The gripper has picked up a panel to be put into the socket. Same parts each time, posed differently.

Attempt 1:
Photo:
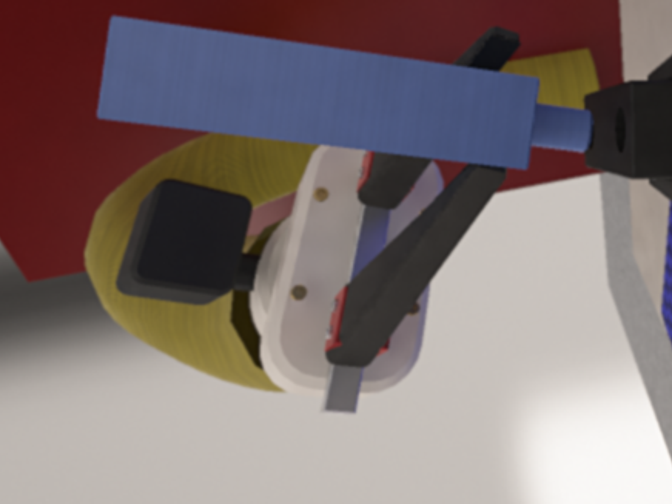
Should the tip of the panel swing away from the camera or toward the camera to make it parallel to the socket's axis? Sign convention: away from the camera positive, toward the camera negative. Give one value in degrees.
0
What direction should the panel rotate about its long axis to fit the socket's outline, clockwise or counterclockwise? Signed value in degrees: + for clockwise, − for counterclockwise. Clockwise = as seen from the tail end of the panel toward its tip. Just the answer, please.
-1
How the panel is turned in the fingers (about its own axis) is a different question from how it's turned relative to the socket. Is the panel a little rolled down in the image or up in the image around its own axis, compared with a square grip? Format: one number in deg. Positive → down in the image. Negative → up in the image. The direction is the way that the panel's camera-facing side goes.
27
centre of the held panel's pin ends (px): (575,130)

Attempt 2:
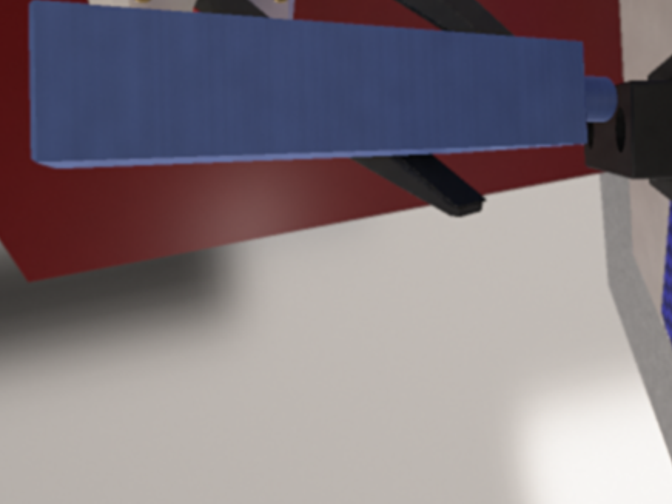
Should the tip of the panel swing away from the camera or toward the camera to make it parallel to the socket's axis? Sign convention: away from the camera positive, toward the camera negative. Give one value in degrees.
-26
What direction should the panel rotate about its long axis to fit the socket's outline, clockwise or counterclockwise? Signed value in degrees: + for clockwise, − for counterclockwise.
3
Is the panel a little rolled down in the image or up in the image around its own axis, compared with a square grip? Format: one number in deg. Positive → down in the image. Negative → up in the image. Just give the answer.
-31
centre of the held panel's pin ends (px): (558,106)

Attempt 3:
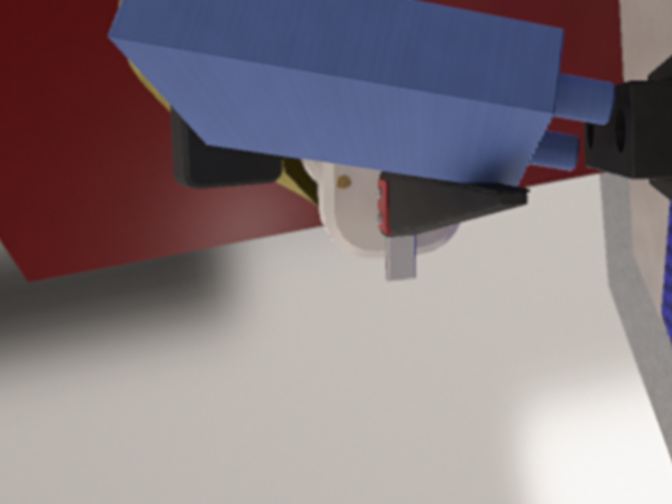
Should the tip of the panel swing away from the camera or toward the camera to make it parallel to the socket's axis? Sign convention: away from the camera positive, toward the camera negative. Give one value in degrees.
0
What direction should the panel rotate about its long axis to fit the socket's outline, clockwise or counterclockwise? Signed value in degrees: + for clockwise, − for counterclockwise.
20
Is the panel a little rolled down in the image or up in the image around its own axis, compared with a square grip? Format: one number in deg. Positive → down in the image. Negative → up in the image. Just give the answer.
-20
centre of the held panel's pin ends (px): (591,131)
